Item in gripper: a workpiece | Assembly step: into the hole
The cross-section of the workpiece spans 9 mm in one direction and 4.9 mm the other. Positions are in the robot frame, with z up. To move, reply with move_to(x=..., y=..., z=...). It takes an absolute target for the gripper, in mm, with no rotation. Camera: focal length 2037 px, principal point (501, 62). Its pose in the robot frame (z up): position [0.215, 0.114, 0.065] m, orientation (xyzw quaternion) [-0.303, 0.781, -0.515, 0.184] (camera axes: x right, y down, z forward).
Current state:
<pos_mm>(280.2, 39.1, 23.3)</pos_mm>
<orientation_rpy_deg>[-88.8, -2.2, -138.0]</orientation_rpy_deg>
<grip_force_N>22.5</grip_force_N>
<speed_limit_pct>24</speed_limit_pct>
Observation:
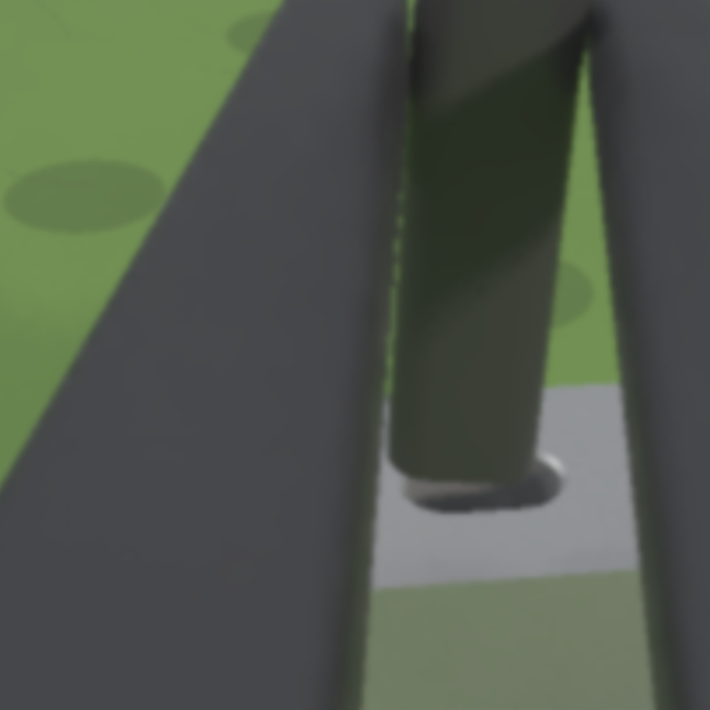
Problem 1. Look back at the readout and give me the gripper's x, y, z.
(280.2, 39.1, 23.3)

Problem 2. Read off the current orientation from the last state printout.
[-88.8, -2.2, -138.0]

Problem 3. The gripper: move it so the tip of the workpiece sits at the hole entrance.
move_to(x=283.7, y=33.0, z=17.0)

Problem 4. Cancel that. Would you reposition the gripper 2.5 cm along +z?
move_to(x=280.2, y=39.1, z=48.3)
